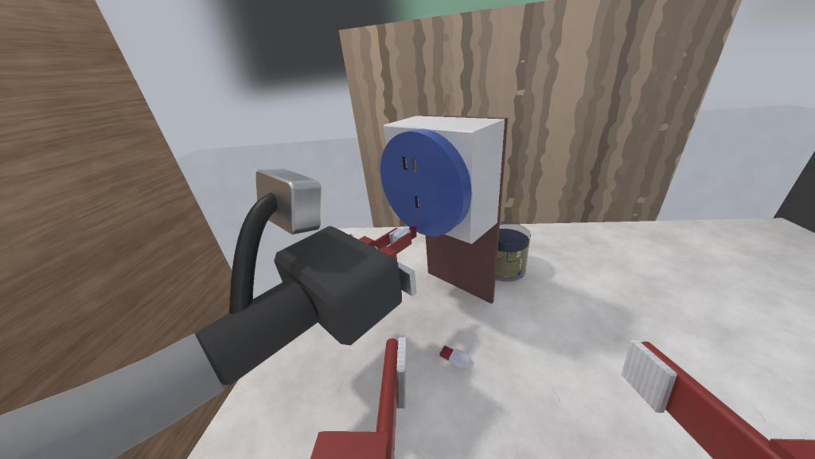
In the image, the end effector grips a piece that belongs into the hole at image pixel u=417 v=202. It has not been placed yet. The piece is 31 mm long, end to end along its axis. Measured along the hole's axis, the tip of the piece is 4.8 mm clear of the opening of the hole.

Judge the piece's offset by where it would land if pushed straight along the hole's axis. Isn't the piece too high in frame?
No
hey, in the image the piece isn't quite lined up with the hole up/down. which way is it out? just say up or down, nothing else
down
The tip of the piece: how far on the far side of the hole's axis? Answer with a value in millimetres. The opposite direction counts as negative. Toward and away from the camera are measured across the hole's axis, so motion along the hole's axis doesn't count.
20.7
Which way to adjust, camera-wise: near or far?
Near.
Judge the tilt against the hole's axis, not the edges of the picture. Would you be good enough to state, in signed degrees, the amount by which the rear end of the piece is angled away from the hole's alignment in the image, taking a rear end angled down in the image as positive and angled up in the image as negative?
-5°
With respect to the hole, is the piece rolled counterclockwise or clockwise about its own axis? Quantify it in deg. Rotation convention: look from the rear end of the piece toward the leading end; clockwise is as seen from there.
Unclear from this view: probably between 25° clockwise and 5° counterclockwise. I'd look again from closer, or from another side.
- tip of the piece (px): (415, 231)
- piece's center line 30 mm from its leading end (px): (395, 241)
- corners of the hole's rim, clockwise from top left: (414, 195), (418, 196), (419, 208), (415, 207)
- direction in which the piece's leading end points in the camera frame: [0.69, -0.33, 0.65]
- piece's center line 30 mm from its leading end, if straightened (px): (395, 244)
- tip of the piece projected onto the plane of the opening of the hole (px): (418, 229)
